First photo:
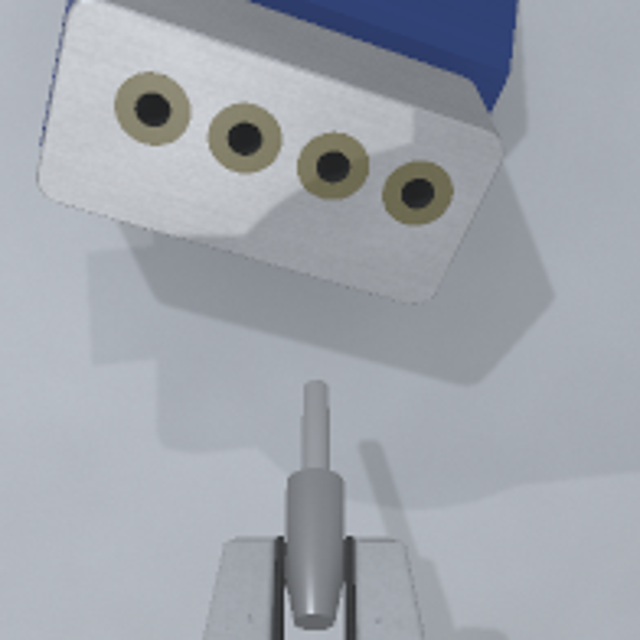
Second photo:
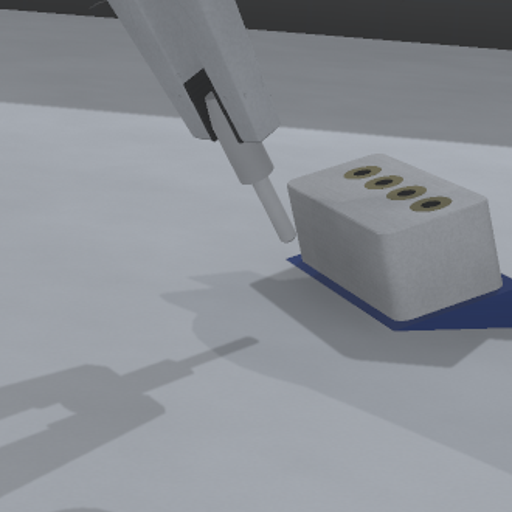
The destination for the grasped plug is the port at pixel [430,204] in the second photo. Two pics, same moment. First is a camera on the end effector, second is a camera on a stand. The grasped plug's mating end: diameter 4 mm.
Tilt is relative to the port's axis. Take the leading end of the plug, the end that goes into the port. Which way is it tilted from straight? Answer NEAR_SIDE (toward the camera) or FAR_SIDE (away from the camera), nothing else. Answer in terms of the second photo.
FAR_SIDE
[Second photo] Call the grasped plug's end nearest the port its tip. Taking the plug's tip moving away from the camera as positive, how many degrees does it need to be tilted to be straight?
-9°
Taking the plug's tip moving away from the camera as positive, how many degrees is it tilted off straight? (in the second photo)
9°
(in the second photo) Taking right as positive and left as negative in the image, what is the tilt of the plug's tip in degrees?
13°
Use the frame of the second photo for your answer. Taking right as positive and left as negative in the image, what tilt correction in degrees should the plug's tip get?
-13°
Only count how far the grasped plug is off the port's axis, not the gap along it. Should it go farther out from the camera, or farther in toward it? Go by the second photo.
Farther out from the camera, 10.4 mm.
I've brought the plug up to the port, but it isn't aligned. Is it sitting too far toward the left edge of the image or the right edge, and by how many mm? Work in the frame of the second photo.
The left edge, 33.2 mm
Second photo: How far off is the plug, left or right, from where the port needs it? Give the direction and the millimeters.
33.2 mm left
